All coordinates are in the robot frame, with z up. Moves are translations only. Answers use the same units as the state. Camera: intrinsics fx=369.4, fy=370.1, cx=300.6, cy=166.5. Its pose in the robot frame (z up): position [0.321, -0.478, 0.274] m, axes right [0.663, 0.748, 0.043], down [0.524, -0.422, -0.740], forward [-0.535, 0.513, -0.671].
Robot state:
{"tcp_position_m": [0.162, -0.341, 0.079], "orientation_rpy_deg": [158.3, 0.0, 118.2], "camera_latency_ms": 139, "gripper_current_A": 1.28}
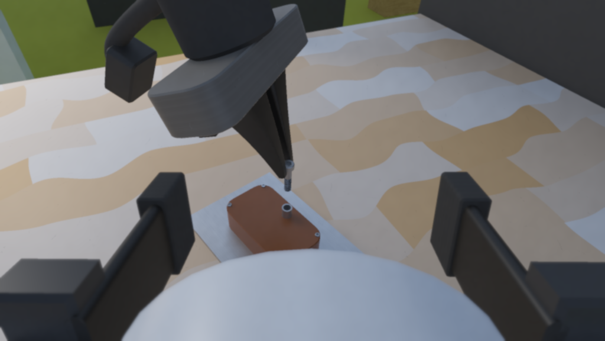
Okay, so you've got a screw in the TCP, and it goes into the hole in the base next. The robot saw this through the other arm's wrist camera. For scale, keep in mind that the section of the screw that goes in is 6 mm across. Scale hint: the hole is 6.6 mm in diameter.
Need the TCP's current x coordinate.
0.162 m
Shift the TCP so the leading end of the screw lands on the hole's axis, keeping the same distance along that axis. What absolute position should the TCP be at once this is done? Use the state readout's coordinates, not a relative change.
[0.162, -0.341, 0.079]
